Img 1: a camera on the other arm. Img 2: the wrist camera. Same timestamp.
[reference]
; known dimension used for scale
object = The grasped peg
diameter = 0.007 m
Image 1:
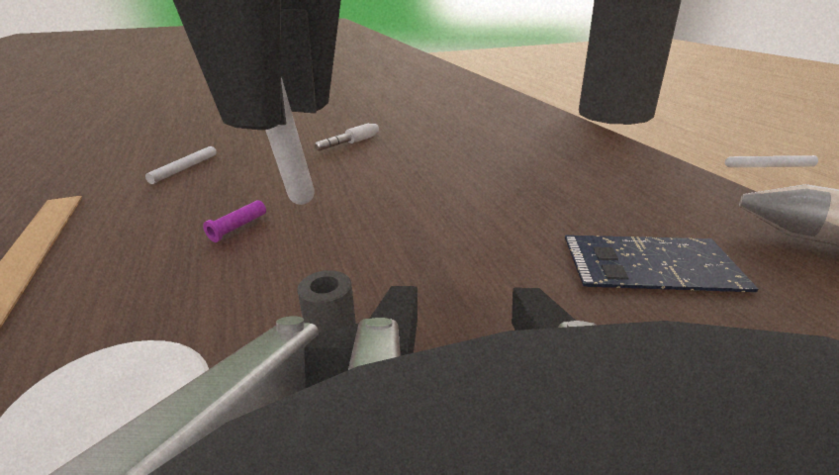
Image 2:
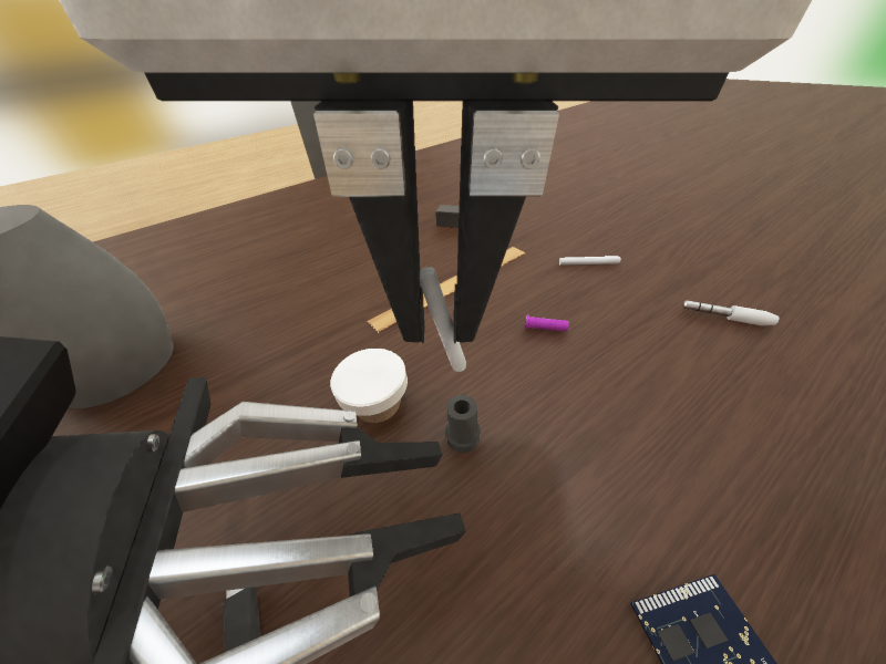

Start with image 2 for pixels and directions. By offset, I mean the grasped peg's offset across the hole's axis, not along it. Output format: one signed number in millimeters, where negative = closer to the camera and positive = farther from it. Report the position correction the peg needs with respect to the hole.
-3

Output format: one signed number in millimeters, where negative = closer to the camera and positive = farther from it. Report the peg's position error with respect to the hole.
3

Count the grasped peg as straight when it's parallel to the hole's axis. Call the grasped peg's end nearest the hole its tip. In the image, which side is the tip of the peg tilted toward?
Right

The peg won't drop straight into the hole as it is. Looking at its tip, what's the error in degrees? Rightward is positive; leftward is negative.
+11.9°

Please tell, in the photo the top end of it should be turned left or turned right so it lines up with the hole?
right
